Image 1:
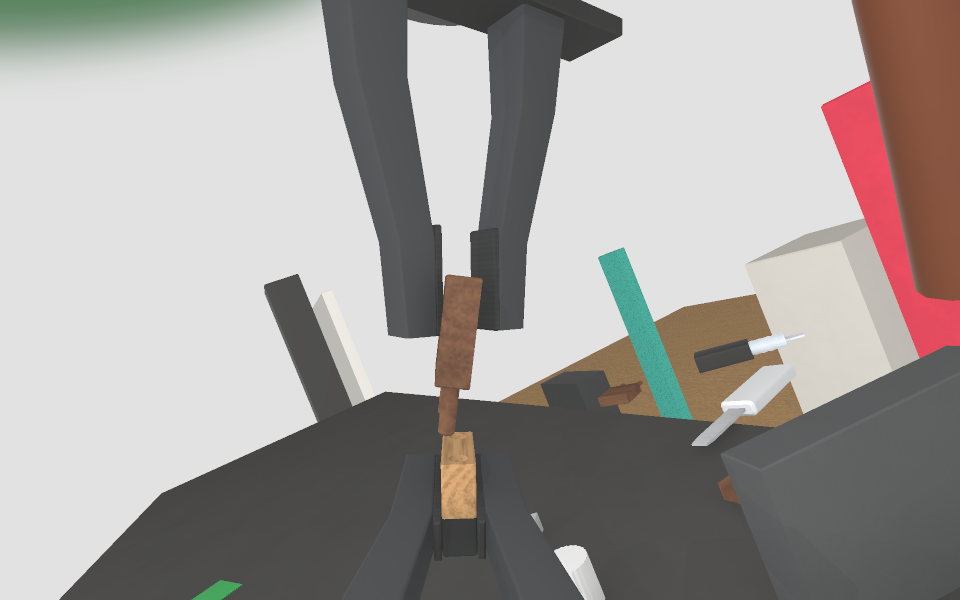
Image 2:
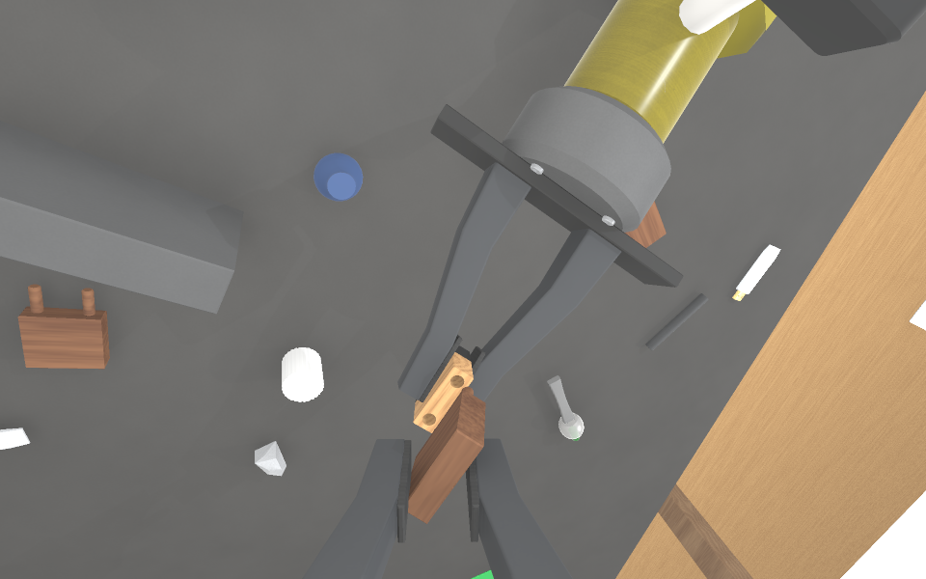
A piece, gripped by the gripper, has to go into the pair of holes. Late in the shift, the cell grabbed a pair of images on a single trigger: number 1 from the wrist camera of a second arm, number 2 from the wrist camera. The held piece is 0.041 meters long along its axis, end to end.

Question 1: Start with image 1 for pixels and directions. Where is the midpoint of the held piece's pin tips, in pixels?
(445, 423)

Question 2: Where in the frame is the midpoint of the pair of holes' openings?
(457, 446)

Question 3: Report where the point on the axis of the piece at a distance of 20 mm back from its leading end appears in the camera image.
(453, 351)

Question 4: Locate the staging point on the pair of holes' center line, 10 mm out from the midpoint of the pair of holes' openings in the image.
(457, 411)

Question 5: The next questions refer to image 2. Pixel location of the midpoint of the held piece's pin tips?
(453, 411)

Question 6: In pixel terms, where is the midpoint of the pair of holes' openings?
(443, 400)

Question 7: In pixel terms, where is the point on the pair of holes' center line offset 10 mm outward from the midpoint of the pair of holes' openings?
(443, 415)

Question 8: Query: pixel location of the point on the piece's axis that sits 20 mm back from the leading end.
(448, 440)

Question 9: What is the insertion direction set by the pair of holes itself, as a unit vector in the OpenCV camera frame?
[-0.03, -0.30, 0.95]

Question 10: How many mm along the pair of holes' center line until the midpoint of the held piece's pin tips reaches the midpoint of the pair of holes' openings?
7 mm

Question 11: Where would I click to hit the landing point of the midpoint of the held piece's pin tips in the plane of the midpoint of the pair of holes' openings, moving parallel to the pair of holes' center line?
(452, 401)

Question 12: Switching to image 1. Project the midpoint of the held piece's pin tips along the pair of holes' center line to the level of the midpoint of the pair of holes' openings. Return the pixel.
(446, 448)

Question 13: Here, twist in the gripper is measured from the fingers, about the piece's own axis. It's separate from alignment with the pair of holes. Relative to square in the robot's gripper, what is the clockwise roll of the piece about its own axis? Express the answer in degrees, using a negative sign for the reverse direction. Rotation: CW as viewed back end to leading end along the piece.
31

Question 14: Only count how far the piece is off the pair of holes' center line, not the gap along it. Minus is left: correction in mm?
3 mm

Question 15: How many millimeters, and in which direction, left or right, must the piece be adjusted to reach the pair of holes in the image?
3 mm, right

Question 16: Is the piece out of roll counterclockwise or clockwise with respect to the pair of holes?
counterclockwise

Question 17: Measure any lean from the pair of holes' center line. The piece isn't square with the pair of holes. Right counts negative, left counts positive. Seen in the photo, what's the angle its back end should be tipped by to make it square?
8°

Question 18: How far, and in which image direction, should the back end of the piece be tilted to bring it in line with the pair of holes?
8° to the left

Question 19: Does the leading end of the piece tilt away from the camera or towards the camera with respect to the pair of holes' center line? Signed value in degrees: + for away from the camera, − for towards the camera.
0

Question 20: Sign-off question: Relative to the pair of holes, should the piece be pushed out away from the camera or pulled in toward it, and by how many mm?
Out away from the camera, 2 mm
